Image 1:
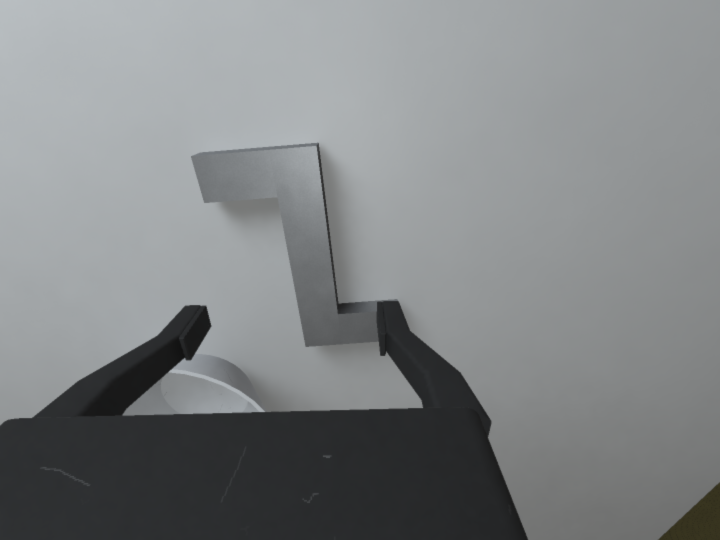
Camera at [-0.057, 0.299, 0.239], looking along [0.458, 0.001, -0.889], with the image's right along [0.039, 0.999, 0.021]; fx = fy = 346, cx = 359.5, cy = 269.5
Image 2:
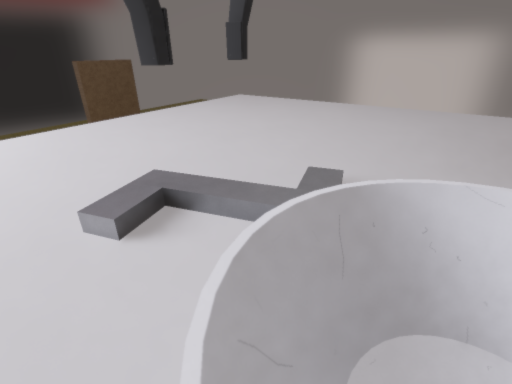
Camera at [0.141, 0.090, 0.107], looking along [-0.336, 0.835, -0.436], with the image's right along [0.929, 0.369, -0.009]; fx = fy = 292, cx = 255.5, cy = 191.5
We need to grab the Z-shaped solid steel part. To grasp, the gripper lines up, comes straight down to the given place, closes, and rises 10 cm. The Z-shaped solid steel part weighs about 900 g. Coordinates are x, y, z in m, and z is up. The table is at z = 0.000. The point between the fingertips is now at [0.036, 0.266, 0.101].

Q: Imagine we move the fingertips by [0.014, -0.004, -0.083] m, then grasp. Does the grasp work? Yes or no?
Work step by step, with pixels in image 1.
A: Open fingertips: [251, 265] and [364, 263]
Their height above the table: 0.018 m
Way in: clear.
Between the pads: nothing. They close 0.003 m short of it.
Answer: No

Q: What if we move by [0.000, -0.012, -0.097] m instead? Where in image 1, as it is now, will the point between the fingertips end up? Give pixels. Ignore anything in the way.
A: [297, 238]

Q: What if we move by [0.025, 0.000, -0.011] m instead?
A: [302, 340]

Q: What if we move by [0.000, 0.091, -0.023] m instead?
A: [467, 282]

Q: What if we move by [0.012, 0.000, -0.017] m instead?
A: [300, 315]
